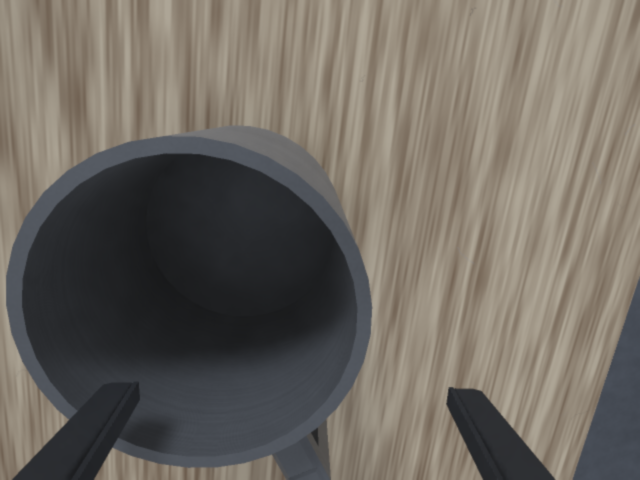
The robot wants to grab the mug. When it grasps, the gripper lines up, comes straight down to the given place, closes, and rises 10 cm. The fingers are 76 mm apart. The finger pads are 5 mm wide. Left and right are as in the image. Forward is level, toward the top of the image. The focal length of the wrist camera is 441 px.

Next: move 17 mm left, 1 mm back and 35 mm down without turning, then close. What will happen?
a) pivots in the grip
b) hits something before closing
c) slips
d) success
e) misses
b
